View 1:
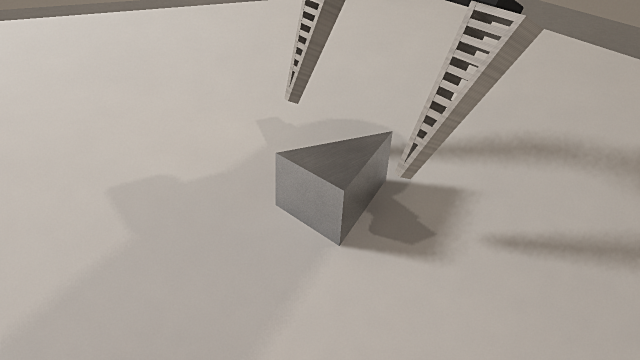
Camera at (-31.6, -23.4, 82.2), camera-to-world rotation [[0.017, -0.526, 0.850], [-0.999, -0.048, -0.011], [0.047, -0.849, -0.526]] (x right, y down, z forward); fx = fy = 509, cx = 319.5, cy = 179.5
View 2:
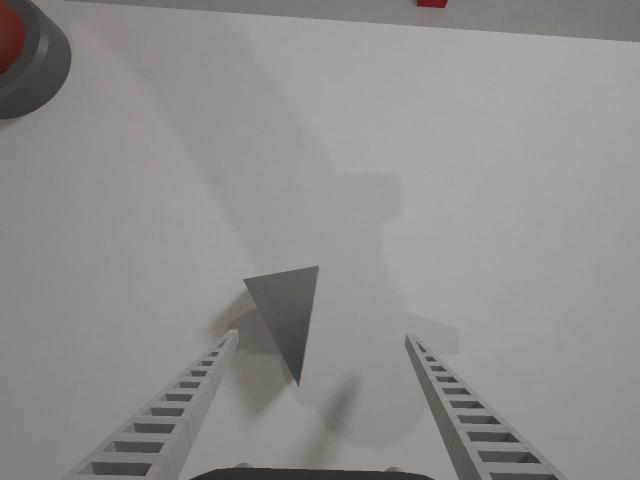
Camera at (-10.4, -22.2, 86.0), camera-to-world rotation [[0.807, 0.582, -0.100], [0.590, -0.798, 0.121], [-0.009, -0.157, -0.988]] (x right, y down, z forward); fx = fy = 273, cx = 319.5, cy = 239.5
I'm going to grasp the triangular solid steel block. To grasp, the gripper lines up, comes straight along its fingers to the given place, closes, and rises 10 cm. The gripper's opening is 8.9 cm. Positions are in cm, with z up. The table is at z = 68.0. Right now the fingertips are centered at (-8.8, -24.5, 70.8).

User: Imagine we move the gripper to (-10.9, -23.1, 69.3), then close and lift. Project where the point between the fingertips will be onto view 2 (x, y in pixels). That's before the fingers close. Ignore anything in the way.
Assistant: (307, 290)

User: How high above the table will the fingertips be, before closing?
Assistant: 1.3 cm

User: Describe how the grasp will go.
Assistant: It's held firmly, and lifts cleanly.

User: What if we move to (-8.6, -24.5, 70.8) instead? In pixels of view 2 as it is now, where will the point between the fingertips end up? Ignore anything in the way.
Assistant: (323, 338)
